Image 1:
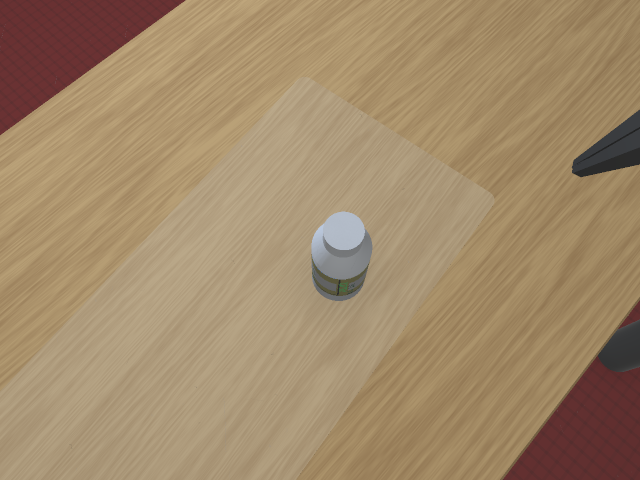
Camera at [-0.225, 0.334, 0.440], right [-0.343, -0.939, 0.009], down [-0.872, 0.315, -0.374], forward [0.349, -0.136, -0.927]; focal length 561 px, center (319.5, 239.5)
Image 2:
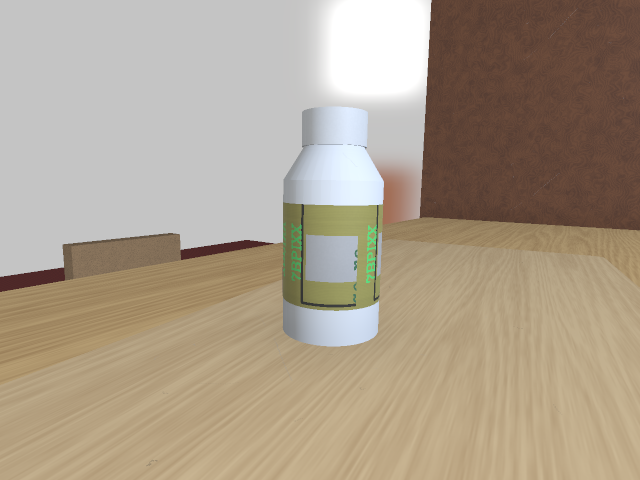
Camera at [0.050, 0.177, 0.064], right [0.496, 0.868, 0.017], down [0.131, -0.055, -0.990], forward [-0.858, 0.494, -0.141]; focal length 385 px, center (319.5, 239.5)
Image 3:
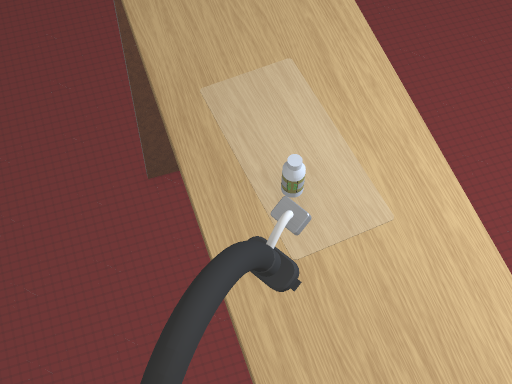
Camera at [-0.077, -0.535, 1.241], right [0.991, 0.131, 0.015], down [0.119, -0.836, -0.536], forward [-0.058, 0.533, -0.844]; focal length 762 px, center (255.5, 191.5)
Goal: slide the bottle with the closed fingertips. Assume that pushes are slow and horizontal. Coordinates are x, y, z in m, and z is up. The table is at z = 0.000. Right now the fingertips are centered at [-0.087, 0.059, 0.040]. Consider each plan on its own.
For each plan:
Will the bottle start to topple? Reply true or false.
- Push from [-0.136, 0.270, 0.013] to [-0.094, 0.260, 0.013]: false
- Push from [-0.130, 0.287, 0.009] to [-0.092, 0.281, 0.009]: false
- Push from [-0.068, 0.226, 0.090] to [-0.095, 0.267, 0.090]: true
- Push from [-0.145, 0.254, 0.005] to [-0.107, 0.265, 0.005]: false
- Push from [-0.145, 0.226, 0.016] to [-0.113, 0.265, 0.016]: false
